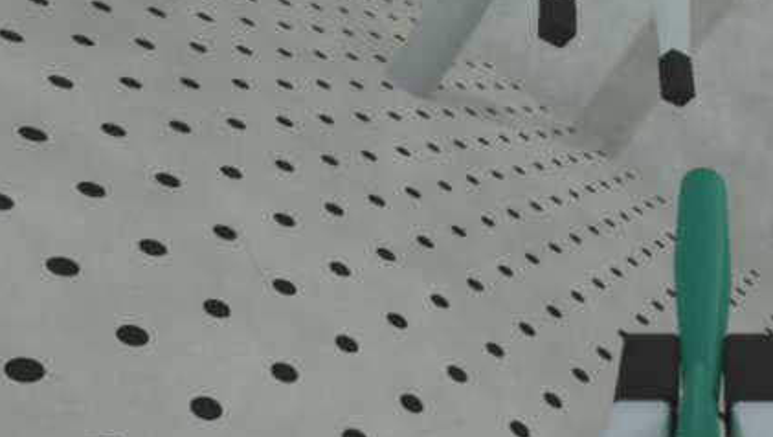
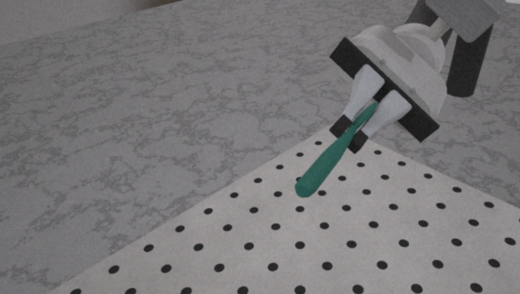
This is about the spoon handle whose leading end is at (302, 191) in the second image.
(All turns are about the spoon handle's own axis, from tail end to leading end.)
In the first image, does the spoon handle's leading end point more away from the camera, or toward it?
Away
